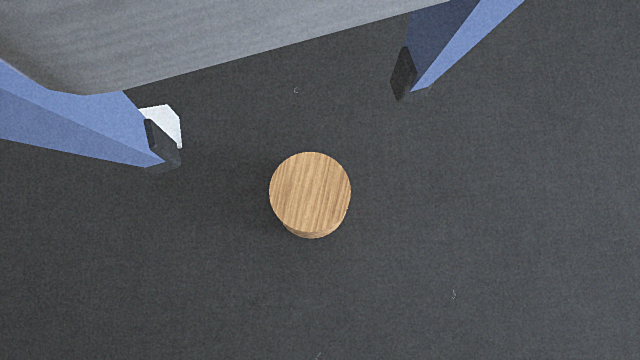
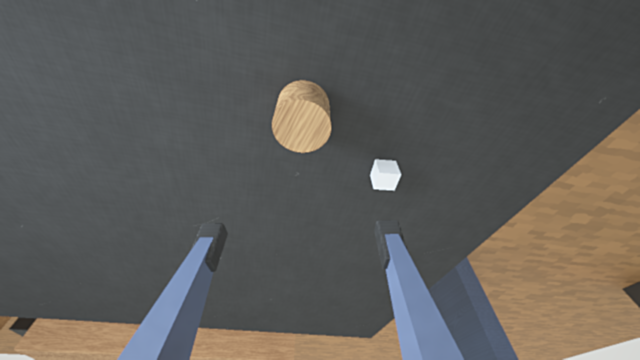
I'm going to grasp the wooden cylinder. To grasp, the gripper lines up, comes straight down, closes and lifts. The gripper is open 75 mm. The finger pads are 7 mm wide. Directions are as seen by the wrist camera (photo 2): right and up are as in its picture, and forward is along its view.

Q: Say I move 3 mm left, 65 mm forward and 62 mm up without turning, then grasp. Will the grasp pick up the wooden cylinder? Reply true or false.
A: true

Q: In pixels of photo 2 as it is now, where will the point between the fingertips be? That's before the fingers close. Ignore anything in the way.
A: (303, 130)

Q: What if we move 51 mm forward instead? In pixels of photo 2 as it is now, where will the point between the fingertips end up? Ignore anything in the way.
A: (306, 213)

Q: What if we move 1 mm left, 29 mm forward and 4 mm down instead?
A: (303, 223)

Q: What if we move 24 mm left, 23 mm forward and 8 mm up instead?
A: (264, 206)

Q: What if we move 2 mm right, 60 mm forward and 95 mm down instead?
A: (309, 337)

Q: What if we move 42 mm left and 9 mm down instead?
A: (216, 245)

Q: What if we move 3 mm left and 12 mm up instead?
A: (295, 203)

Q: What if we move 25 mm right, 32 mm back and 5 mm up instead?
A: (360, 229)

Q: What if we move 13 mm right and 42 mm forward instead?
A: (324, 215)
